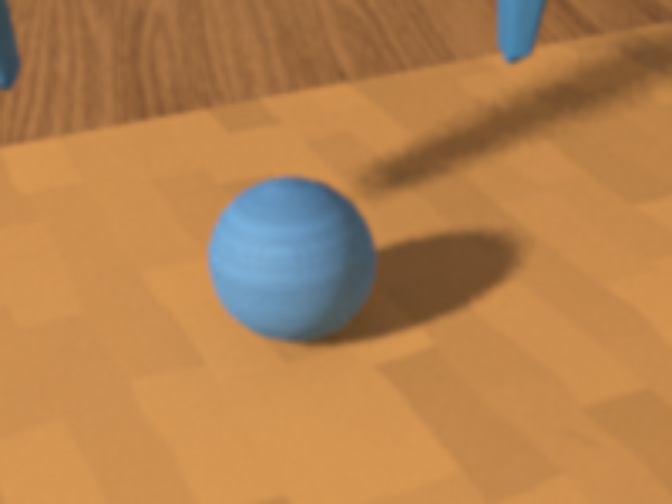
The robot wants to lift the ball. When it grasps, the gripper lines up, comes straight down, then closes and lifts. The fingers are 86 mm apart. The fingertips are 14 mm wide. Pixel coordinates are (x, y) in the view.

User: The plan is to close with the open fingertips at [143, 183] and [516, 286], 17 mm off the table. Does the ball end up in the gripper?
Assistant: Yes
